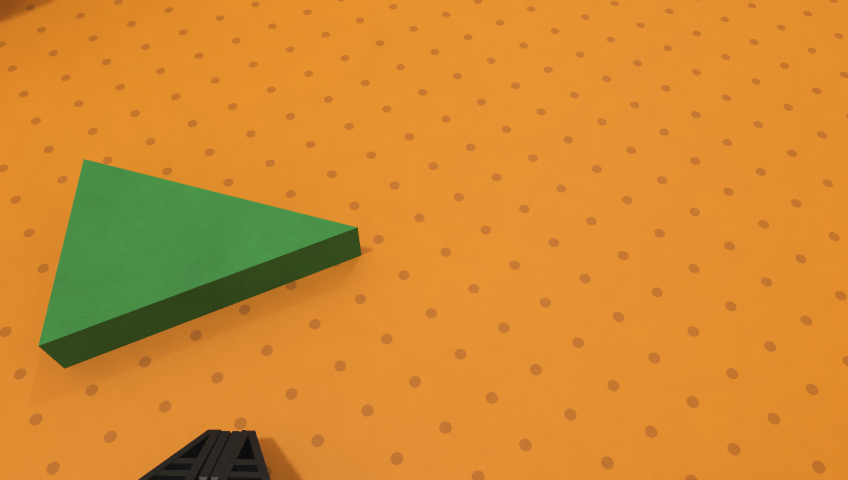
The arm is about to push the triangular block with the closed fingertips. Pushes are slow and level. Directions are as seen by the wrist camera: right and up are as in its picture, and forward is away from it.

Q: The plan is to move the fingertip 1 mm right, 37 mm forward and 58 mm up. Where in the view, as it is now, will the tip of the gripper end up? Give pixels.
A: [273, 203]

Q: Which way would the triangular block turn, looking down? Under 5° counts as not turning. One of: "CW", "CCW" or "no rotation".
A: CCW
